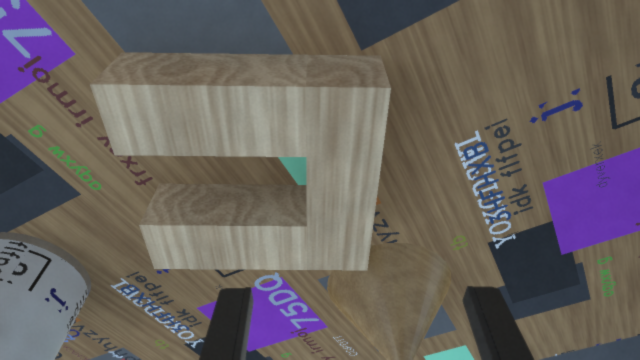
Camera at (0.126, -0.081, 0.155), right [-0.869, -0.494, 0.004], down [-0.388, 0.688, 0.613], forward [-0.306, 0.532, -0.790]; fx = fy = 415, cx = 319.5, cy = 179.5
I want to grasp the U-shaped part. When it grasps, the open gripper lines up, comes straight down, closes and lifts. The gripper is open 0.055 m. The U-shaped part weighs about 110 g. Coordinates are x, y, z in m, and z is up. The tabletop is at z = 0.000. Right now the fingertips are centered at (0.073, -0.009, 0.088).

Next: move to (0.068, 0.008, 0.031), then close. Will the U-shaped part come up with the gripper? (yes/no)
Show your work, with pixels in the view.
Open fingertips: (265, 200) and (405, 199)
Their height above the table: 0.031 m
Way in: clear.
Between the pads: nothing. They close 0.003 m short of it.
Answer: no
